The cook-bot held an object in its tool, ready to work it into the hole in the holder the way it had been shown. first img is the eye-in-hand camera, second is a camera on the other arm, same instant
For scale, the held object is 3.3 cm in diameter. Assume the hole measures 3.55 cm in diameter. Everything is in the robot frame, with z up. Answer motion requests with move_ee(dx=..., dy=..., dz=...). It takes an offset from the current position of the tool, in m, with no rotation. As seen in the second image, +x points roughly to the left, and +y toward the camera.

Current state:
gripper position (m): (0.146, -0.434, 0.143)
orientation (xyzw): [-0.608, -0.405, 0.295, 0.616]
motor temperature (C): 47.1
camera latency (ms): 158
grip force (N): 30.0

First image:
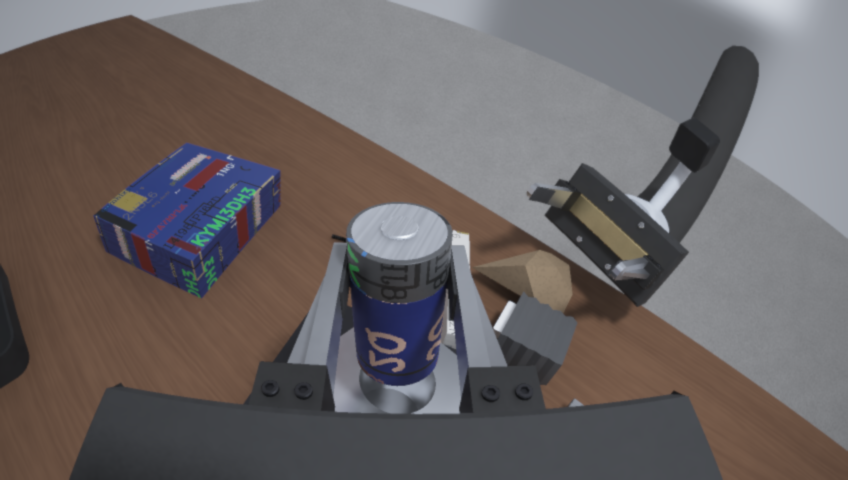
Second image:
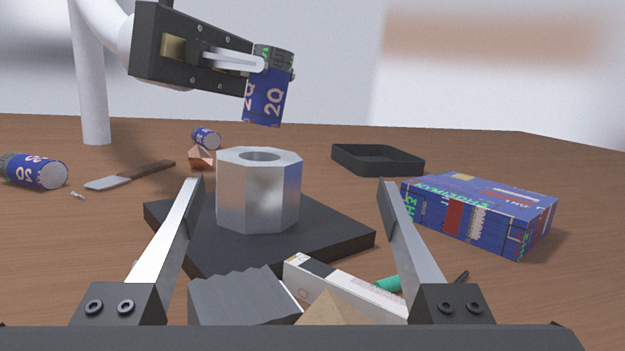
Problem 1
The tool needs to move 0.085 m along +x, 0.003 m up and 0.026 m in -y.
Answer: move_ee(dx=0.085, dy=-0.026, dz=0.003)
